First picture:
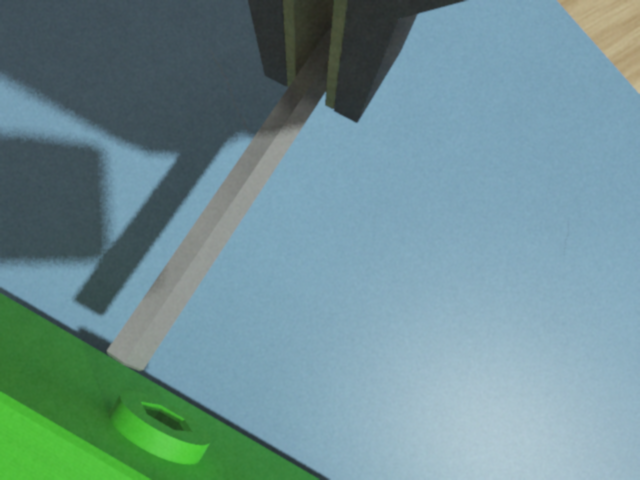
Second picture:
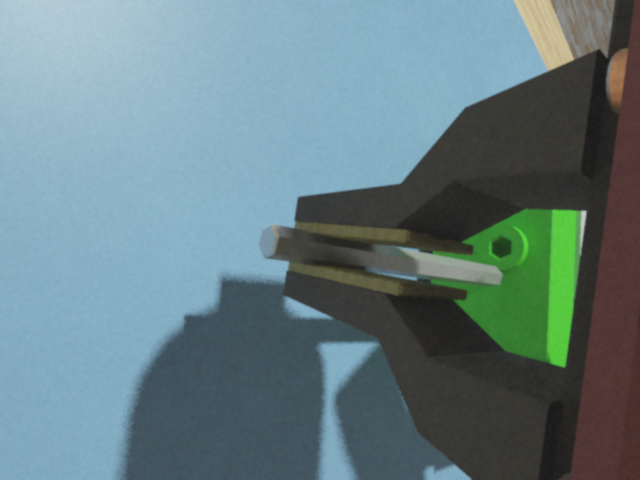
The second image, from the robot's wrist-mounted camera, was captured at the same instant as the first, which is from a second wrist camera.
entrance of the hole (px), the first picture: x=166, y=416
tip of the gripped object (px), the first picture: x=124, y=360
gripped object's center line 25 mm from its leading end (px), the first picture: x=220, y=217
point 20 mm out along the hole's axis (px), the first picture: x=242, y=293
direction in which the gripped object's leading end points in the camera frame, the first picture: [-0.49, 0.83, -0.25]
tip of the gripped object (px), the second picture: x=493, y=276
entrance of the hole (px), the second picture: x=500, y=247
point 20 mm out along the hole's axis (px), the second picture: x=465, y=238
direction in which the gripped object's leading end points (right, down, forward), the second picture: [0.76, 0.14, 0.63]
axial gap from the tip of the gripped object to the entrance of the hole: 3.5 mm
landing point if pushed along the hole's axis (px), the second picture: x=498, y=277
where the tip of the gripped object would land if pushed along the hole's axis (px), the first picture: x=109, y=383
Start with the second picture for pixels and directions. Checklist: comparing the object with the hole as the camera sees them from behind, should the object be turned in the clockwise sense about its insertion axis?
No
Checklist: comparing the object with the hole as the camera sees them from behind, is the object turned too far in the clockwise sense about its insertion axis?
Yes
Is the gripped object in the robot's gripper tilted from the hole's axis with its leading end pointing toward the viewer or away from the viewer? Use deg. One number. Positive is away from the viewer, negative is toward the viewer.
-1
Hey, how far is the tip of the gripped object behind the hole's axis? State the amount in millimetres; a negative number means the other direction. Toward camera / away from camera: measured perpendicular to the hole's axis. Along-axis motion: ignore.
-1.4
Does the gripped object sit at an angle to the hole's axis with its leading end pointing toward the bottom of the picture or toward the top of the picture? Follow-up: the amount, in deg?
0°
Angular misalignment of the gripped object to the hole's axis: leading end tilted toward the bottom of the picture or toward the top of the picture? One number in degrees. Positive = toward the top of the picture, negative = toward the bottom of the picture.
0
